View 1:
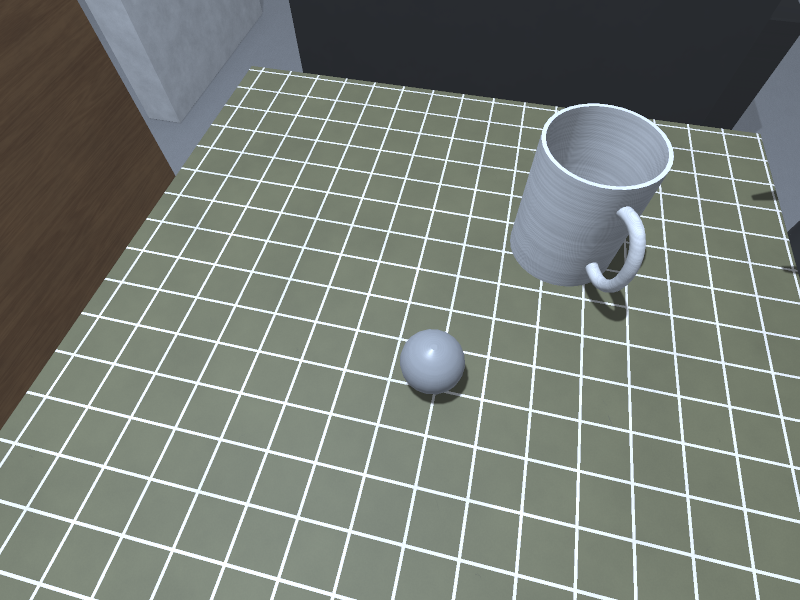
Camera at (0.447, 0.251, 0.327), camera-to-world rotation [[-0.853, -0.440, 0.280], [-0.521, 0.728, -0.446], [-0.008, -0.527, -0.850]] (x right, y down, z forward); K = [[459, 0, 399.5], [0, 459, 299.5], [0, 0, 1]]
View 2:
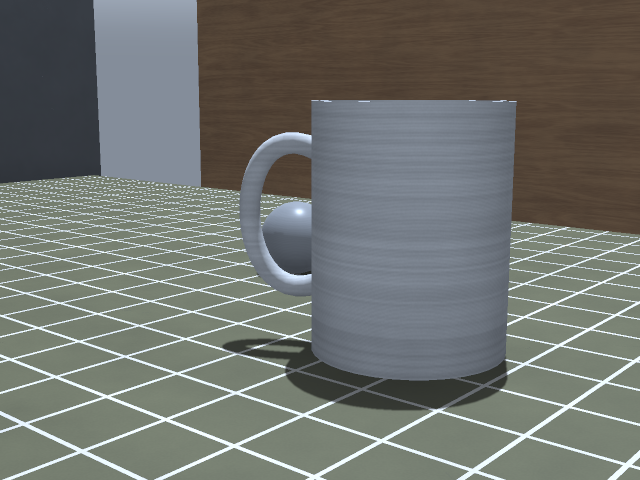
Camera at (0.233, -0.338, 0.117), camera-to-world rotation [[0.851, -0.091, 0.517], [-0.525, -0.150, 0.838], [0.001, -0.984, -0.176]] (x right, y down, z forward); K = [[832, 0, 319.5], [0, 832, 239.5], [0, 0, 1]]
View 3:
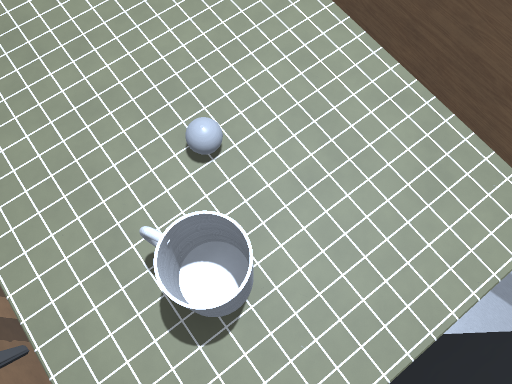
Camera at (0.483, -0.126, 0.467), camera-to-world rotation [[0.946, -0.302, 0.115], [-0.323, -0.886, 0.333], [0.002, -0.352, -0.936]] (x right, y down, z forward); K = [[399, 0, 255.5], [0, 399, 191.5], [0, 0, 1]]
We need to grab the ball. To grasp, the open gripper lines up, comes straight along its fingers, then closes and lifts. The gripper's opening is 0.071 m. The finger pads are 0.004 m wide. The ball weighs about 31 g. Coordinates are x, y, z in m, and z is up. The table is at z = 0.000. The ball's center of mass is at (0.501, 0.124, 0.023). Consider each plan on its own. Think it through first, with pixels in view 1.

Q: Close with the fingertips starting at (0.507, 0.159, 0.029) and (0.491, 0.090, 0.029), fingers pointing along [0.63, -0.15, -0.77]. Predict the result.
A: Open fingertips: (398, 394) and (466, 328)
Their height above the table: 0.029 m
Way in: clear.
The fingers overlap it by 0.018 m from their tips.
Width at the pads: 0.043 m
Once gripped, the pads press on it about 15° from head-on.
Weight: about 31 g
Center of mass: (432, 361)
The pads can hold that.
Answer: It's held firmly, and lifts cleanly.

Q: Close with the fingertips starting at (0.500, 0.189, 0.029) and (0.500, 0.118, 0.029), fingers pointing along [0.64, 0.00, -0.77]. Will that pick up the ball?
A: Open fingertips: (385, 437) and (437, 351)
Their height above the table: 0.029 m
Way in: a finger hits the ball at (454, 351).
Answer: No.
